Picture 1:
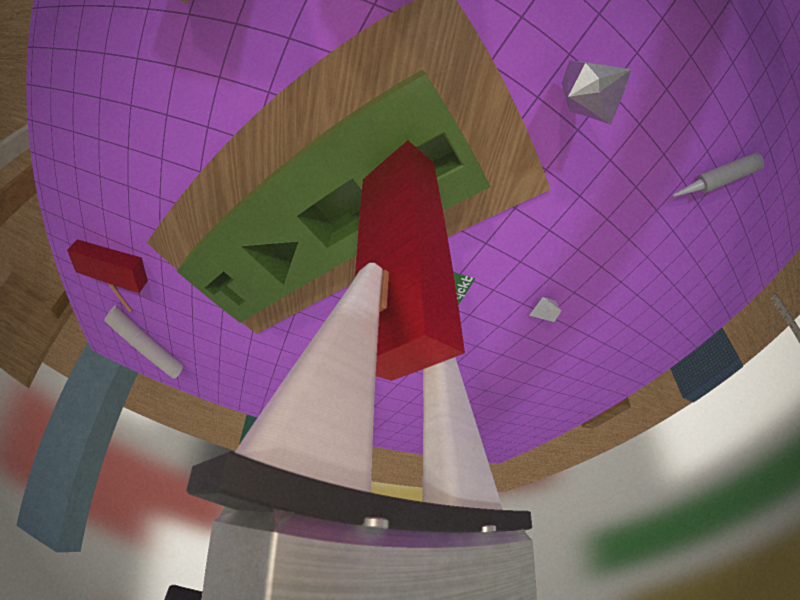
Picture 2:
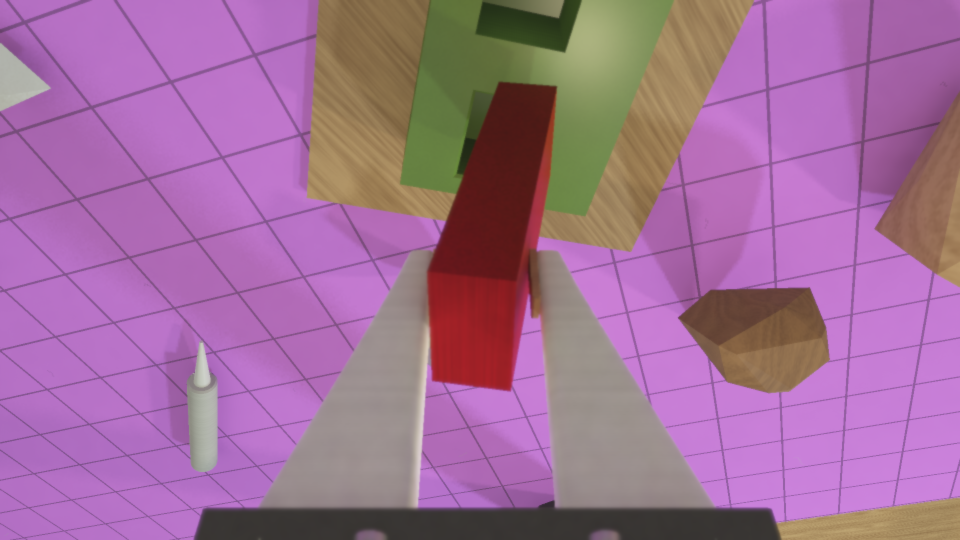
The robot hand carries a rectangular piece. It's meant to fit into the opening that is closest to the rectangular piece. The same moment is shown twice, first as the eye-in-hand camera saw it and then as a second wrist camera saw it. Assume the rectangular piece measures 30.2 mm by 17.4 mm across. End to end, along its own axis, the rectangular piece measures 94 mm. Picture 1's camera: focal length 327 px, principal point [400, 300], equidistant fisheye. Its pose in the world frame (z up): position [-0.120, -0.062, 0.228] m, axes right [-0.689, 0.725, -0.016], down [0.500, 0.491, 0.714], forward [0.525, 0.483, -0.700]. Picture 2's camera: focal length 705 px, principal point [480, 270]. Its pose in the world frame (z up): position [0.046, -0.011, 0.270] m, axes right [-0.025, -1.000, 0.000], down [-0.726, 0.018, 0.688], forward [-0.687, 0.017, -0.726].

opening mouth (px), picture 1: [424, 165]
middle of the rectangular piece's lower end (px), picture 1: [397, 170]
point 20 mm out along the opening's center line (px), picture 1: [427, 181]
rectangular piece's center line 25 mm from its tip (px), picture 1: [399, 203]
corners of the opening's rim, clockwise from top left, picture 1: [387, 165], [443, 134], [462, 165], [407, 194]
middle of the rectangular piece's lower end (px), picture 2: [525, 130]
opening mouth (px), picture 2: [494, 141]
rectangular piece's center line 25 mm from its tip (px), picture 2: [515, 169]
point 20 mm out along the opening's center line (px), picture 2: [495, 177]
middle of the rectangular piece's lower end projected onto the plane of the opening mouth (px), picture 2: [524, 116]
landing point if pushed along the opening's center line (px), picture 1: [398, 164]
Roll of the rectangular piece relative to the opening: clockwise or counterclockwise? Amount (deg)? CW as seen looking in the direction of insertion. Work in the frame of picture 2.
12 deg counterclockwise
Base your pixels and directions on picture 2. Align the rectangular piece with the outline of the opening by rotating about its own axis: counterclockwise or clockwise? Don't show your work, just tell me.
clockwise
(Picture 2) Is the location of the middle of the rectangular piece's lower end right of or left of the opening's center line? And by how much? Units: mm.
10.1 mm right
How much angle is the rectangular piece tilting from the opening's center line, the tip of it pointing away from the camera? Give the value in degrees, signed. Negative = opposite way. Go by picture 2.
7
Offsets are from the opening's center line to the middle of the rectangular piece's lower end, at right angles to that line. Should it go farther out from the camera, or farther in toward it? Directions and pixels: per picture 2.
Farther out from the camera, 8.5 mm.
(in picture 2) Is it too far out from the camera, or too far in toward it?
Too far in toward the camera, 8.5 mm.
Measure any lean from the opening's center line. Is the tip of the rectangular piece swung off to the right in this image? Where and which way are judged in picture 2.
Yes.
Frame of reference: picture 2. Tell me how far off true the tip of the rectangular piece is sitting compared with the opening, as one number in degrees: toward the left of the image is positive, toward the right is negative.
-9°
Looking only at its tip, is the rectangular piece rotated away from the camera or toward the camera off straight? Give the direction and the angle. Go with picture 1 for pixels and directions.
Toward the camera, 11°
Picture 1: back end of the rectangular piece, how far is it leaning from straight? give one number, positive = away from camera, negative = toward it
+11°
